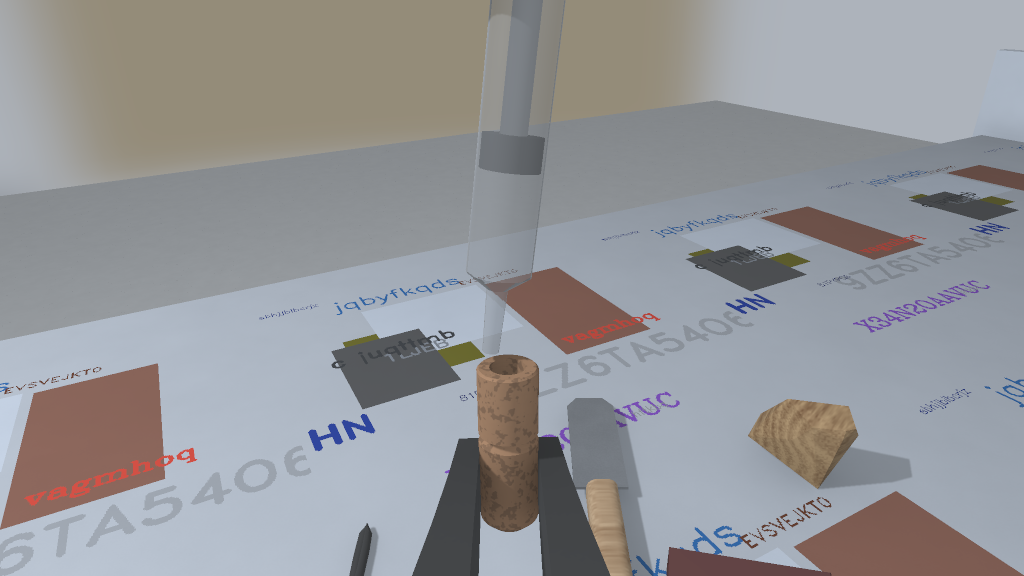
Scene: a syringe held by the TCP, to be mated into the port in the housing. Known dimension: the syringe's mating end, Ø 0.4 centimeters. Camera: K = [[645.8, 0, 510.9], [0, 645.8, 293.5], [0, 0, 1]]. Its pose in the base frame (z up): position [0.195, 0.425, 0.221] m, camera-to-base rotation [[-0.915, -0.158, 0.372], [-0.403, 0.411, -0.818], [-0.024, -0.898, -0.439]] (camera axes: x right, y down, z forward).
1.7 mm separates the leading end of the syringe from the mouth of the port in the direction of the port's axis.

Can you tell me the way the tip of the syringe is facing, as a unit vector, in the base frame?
[0.06, 0.19, -0.98]
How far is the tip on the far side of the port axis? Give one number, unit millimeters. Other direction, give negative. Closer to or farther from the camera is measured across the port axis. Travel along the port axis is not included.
+3.4
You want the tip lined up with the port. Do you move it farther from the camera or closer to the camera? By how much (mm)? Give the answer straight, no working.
3.4 mm closer
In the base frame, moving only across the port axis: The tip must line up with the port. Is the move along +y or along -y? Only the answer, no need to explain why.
+y
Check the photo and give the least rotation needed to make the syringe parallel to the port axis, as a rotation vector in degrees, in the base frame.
[-5, 5, 1]
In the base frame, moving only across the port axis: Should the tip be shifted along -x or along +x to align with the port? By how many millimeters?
4.3 mm -x
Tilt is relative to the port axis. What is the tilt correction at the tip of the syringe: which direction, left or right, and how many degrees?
Right, 7°
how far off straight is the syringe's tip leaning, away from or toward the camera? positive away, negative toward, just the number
-2°
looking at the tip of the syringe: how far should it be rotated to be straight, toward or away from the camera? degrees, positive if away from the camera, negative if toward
+2°
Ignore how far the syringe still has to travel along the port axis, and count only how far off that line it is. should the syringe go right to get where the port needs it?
yes
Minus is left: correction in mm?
3.1 mm
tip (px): (490, 351)
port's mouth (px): (507, 366)
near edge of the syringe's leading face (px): (490, 354)
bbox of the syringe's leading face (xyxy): [482, 347, 498, 354]
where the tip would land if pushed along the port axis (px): (490, 359)
